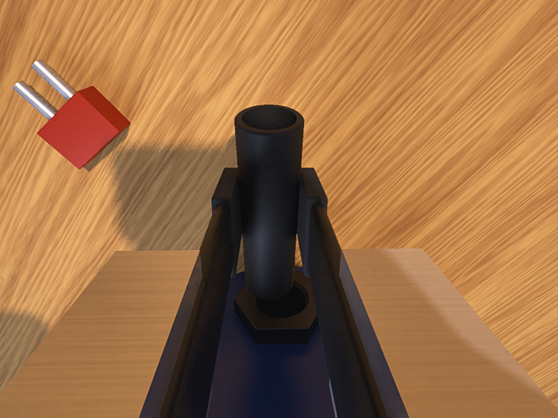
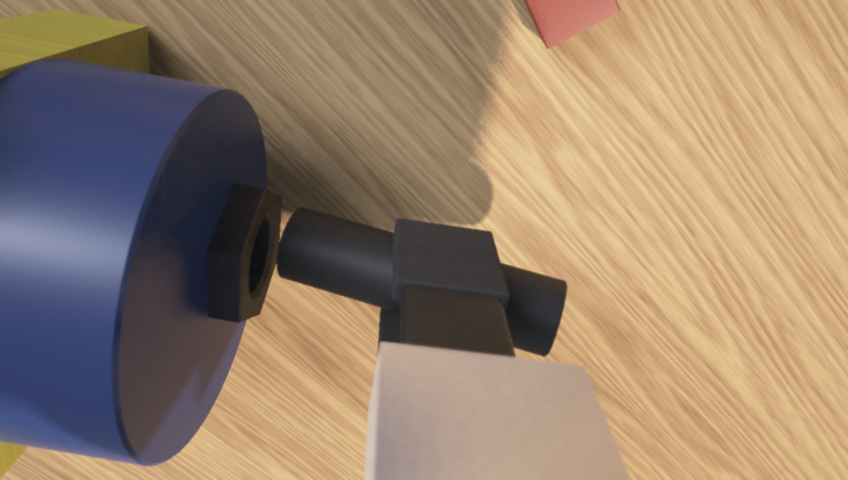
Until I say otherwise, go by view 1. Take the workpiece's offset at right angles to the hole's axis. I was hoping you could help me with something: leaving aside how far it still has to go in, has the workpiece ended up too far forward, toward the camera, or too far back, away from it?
back
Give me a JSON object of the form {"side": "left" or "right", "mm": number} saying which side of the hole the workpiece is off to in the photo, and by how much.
{"side": "left", "mm": 4.7}
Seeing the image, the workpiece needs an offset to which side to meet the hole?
The right
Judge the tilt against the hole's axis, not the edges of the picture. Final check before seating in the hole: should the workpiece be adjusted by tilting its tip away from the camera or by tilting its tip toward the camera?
It should be adjusted by tilting its tip 11° toward the camera.
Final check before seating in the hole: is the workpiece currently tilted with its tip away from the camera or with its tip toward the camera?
It is tilted with its tip 11° away from the camera.
